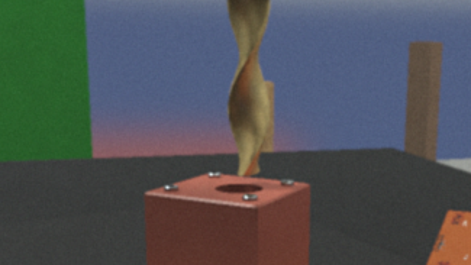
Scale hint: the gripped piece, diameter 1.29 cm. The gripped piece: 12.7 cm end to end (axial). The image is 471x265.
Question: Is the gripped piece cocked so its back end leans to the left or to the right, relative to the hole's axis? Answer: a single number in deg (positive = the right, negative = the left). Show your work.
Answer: Leading end at [248, 172]
30 mm back along its center line: [248, 74]
If it were straight, that would be at [248, 74]
The difference has a component of 0.0 px to the right
At about 3.33 px/mm, that's 0.0 / 3.33 = 0.0 mm
Its back end leans asin(0.0 / 30) = 0° that way
Answer: 0
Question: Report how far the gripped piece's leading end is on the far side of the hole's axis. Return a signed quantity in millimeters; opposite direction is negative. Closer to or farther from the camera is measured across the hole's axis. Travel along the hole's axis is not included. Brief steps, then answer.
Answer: Leading end at [248, 172], hole at [239, 188]
Gap along the axis ≈ 4.1 mm
Pushed straight in, it lands at [248, 185]
Its miss has a component of 3.2 px further from the camera
Scale that way ≈ 0.66 px/mm
Offset = 3.2 / 0.66 = 4.8 mm
Answer: +4.8
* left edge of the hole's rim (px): [214, 188]
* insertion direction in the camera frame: [-0.02, 0.98, 0.21]
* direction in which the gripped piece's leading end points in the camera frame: [-0.02, 0.98, 0.21]
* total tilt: 0 degrees
